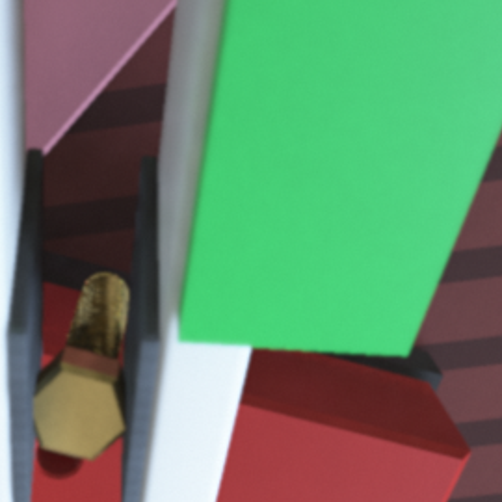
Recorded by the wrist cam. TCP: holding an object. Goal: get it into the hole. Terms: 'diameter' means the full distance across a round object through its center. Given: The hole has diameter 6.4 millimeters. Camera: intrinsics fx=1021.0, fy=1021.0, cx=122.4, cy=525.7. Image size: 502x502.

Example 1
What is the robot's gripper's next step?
Tilt the object's back end 3.5 deg right, pivoting on its tip. Move the object 4.1 mm left and 26.3 mm to the far side. Then slide it straight in.
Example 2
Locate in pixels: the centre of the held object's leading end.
[105, 295]
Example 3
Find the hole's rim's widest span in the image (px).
46
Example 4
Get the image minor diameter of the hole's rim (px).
40
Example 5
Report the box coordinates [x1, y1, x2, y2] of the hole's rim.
[35, 436, 80, 476]
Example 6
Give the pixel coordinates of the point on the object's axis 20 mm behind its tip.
[90, 359]
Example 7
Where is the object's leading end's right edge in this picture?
[128, 298]
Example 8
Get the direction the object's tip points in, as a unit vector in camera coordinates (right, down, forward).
[0.07, -0.53, 0.84]
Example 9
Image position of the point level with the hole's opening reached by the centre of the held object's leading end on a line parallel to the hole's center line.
[106, 279]
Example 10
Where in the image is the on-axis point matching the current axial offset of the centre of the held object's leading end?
[55, 477]
